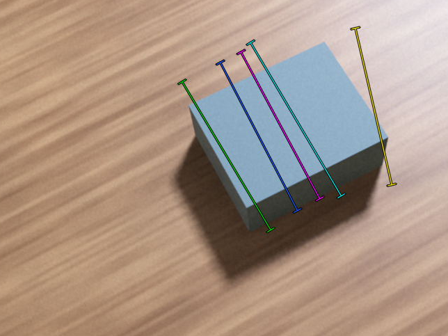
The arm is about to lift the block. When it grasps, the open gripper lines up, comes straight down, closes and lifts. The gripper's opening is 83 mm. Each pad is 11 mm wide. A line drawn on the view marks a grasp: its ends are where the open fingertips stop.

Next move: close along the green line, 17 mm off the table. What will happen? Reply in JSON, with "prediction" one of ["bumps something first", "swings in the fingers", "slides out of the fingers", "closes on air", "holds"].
{"prediction": "holds"}
